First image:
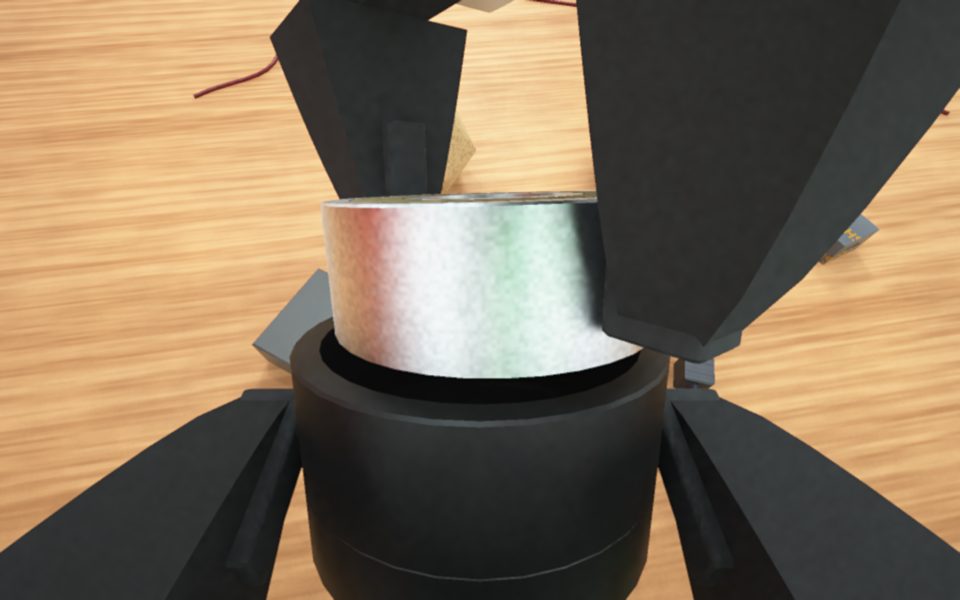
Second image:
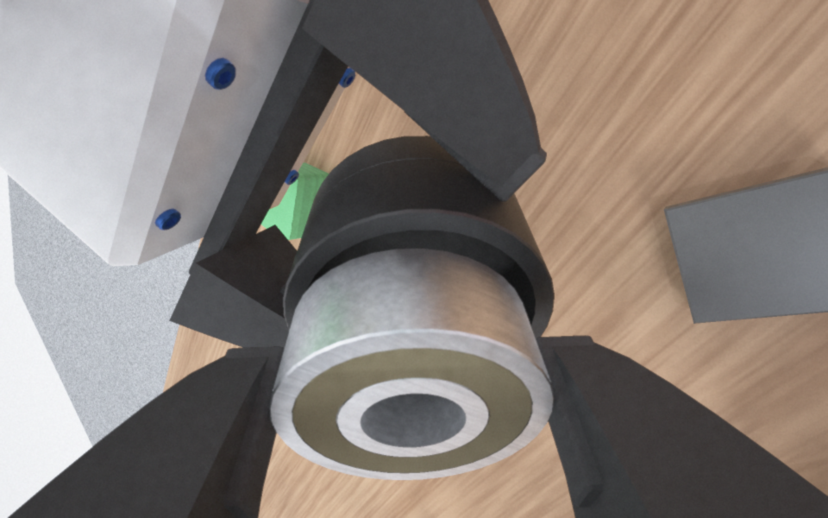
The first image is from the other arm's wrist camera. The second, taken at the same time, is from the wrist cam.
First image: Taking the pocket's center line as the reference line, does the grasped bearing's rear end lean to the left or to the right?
Left

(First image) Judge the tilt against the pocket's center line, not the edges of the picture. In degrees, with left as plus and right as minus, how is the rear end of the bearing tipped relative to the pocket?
+2°

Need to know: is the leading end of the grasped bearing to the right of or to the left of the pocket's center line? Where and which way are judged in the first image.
Right

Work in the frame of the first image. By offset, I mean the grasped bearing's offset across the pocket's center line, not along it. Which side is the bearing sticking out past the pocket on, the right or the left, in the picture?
right

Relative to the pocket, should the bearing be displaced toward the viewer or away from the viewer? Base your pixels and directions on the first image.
Away from the viewer

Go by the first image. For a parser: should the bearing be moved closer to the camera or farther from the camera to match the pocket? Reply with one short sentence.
It should be moved farther from the camera.
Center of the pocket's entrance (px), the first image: (480, 331)
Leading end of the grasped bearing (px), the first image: (495, 313)
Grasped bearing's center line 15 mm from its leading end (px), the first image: (493, 211)
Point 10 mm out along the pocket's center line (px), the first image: (480, 268)
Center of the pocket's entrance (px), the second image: (419, 322)
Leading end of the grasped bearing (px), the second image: (410, 339)
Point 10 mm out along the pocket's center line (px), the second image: (421, 364)
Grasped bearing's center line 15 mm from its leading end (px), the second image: (412, 410)
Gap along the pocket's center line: 3.3 mm
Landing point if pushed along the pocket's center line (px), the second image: (409, 327)
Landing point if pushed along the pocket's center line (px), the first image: (494, 333)

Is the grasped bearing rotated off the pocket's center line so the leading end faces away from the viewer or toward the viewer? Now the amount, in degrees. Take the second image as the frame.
Away, 1°
